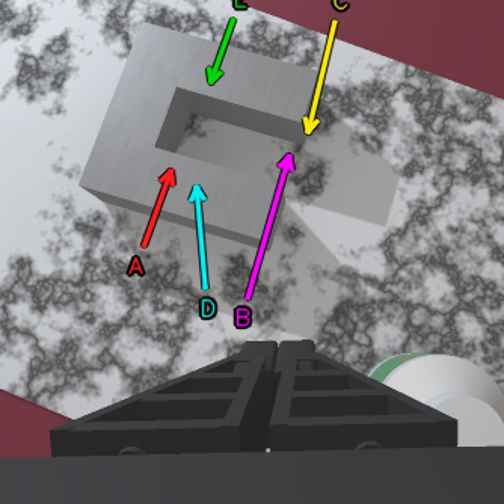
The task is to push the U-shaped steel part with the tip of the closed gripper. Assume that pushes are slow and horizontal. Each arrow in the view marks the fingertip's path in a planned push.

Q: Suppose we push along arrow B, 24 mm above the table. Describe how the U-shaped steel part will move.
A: It slides, and turns counterclockwise by about 35° (seen from above).
